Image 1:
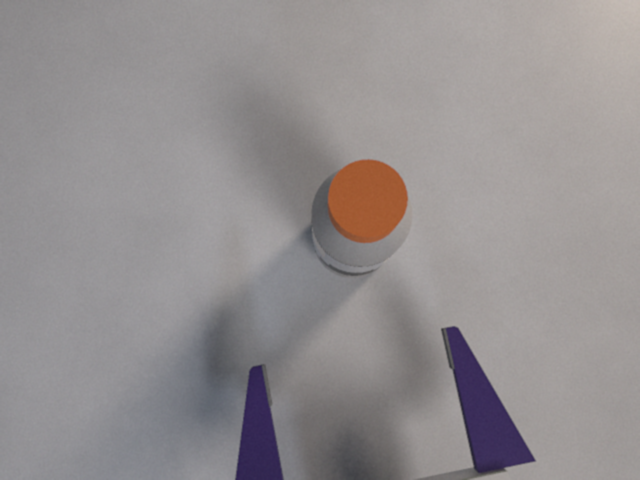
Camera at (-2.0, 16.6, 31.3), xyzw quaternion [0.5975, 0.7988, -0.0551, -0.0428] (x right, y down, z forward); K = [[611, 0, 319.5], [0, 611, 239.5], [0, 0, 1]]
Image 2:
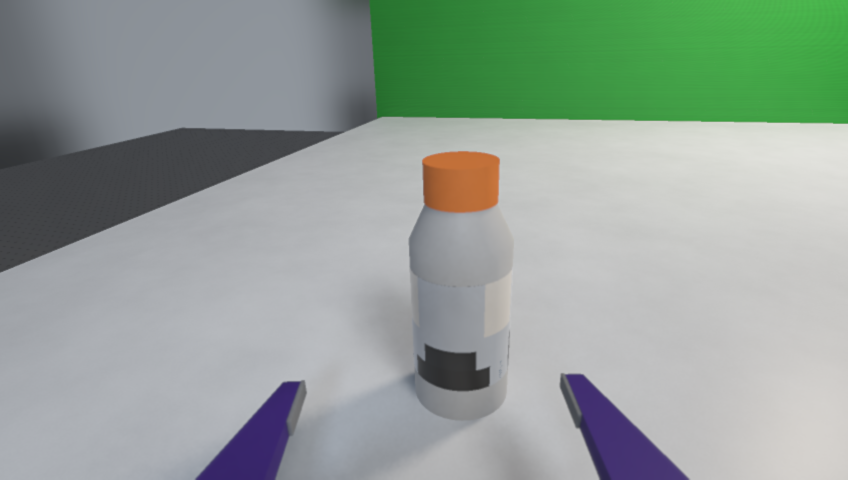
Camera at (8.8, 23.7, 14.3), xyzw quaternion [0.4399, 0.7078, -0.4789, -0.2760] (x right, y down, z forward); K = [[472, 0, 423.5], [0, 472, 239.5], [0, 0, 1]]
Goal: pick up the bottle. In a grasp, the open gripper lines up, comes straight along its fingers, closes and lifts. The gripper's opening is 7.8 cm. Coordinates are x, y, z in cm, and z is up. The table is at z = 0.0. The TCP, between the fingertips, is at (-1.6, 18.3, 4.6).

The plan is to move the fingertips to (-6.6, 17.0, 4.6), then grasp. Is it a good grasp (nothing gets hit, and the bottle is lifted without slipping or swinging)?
Yes.
